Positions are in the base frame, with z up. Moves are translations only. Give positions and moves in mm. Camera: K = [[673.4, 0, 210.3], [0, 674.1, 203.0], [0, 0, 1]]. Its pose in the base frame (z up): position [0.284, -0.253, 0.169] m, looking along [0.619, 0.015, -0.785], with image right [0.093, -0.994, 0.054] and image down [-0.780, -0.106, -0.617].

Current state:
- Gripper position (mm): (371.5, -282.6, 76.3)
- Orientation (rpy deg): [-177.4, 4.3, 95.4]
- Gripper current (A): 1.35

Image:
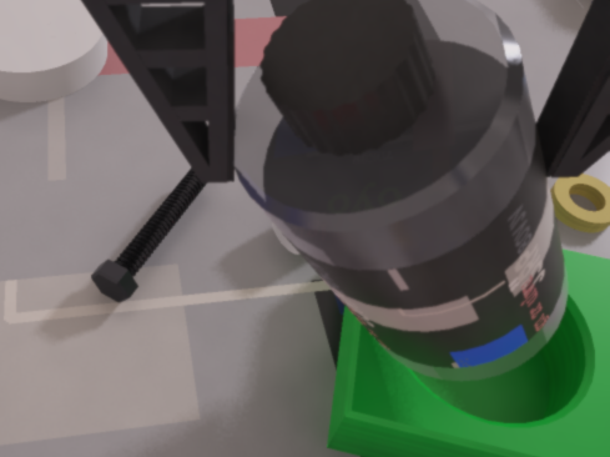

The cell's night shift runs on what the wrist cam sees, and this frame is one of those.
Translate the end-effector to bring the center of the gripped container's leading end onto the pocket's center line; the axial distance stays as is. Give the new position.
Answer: (369.0, -294.6, 76.3)
